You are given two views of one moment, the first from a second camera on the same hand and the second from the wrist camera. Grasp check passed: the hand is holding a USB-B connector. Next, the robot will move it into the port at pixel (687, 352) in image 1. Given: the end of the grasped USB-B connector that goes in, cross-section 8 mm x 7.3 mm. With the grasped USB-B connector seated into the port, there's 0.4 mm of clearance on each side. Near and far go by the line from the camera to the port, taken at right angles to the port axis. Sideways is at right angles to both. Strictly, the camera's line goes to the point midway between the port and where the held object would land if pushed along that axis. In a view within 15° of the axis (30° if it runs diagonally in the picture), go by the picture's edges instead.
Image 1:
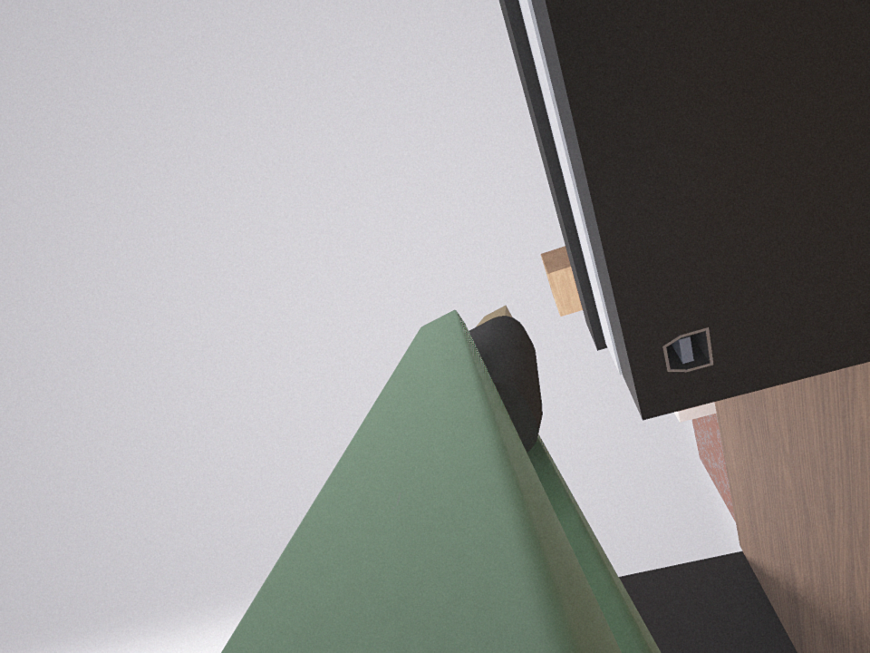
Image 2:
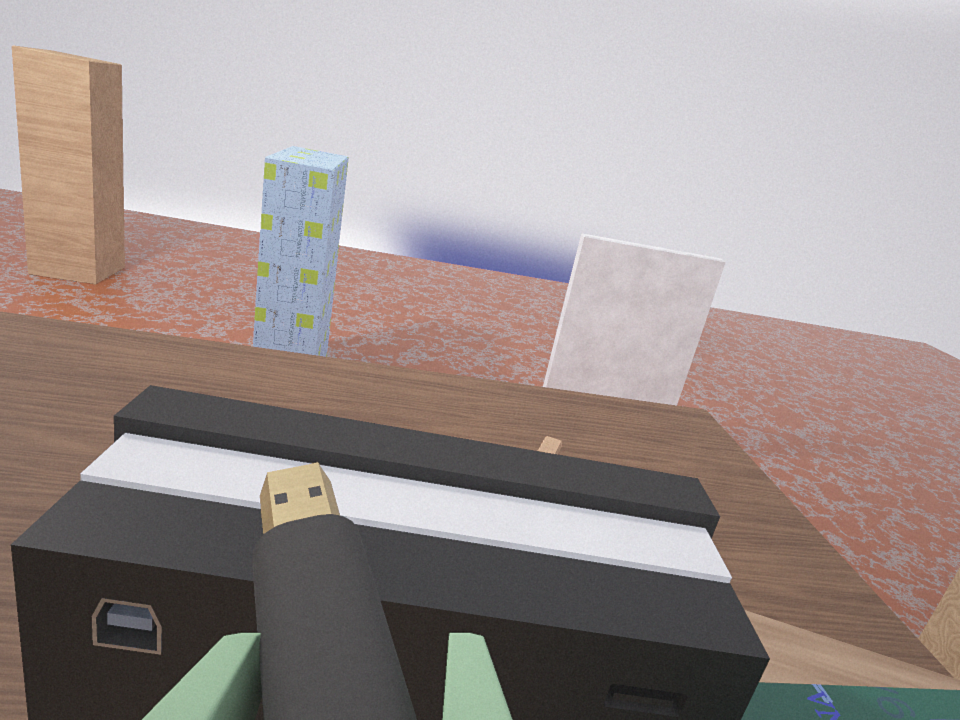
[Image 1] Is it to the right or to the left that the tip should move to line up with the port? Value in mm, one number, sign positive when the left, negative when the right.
-31.2
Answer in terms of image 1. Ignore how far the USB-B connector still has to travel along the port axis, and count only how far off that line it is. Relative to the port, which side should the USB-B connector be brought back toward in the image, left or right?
Right
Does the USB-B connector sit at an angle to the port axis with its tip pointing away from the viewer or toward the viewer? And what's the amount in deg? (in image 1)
21 deg away
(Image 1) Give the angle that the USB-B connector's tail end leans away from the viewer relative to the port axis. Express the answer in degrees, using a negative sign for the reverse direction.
-21
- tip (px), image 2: (296, 492)
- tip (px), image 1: (498, 332)
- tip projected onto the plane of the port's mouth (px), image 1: (494, 307)
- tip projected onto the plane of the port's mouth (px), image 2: (314, 453)
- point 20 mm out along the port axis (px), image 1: (730, 419)
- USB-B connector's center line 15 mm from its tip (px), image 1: (495, 356)
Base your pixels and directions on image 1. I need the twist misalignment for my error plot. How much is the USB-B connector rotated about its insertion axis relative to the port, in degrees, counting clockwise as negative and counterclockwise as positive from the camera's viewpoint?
11°
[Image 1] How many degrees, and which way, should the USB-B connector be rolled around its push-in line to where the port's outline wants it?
11° clockwise.
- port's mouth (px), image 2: (126, 626)
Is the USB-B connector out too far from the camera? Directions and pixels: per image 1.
No
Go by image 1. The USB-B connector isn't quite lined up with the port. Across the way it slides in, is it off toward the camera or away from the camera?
toward
